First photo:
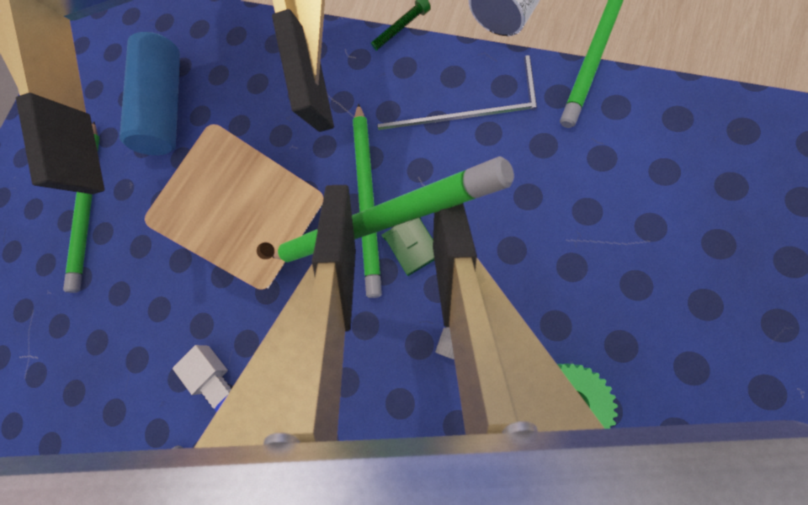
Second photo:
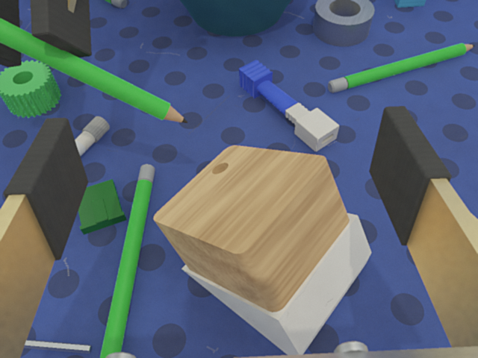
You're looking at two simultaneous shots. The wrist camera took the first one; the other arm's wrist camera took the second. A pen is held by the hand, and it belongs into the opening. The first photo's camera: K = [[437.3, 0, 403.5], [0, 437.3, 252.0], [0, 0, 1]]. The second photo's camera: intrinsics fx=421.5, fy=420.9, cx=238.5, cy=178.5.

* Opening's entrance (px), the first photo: [265, 250]
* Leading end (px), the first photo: [273, 257]
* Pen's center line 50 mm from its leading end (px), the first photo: [349, 228]
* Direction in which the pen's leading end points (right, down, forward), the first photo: [-0.71, 0.20, 0.67]
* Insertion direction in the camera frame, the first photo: [-0.26, -0.04, 0.96]
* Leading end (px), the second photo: [187, 122]
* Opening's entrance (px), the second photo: [220, 168]
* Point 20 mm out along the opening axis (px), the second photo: [200, 132]
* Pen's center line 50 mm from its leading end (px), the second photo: [72, 65]
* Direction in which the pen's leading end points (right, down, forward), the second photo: [0.84, 0.38, 0.39]
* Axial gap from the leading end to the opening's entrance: 25.4 mm
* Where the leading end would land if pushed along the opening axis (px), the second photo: [213, 168]
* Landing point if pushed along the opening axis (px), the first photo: [274, 254]
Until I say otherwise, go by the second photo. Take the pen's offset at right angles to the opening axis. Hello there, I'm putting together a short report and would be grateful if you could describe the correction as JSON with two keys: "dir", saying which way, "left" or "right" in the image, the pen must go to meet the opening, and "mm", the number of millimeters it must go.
{"dir": "right", "mm": 2.7}
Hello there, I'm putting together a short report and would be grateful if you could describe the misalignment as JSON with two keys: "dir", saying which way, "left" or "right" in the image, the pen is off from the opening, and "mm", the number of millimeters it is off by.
{"dir": "left", "mm": 2.7}
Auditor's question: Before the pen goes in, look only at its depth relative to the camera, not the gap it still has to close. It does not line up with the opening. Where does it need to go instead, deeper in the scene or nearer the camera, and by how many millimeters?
Nearer the camera, 3.5 mm
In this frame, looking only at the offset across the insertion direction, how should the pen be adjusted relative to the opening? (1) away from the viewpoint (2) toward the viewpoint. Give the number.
2
